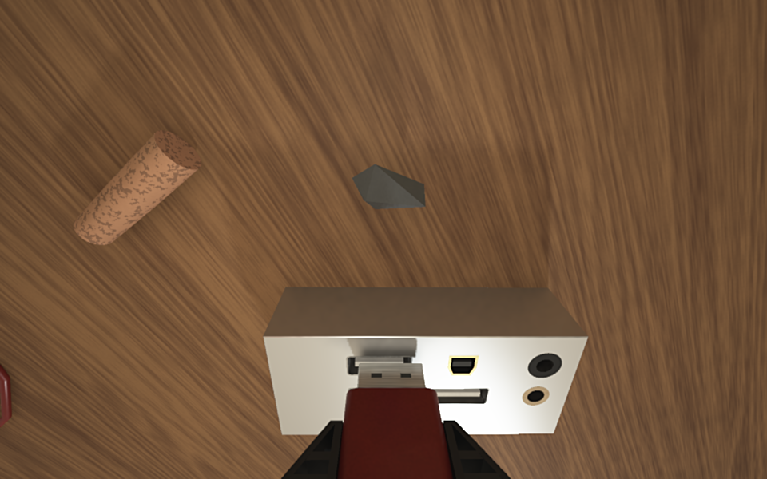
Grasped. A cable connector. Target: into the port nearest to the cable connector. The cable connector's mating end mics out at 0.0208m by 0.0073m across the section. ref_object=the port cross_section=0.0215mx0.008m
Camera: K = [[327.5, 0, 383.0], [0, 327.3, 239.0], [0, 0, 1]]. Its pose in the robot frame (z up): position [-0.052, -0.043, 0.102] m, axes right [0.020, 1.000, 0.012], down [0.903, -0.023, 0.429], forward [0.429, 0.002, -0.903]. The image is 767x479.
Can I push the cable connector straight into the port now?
No. Move the cable connector 4 mm left and 1 mm away from the camera. Then slide it straight in.
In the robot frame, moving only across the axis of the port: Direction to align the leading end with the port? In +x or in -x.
+x
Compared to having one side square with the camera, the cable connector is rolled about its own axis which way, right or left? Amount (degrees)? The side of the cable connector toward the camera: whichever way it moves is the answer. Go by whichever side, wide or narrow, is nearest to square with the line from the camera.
Right, 3°
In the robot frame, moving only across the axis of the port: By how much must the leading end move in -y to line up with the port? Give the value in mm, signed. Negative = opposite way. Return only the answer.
4
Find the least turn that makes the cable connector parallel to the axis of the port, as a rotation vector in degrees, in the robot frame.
[0, 0, 0]
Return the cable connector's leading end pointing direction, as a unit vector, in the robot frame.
[0.00, 0.00, -1.00]
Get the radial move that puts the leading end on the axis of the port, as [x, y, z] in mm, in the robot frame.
[1.1, -3.7, 0.0]
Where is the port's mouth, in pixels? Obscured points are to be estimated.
[379, 365]
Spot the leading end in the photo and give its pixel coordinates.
[390, 370]
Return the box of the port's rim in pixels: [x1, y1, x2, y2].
[347, 357, 411, 374]
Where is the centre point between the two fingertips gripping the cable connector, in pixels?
[392, 433]
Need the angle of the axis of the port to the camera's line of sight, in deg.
47°
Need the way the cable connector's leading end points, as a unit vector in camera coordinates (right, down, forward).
[-0.01, -0.43, 0.90]
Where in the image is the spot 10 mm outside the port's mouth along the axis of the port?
[379, 390]
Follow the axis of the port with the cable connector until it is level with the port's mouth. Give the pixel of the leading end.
[390, 363]
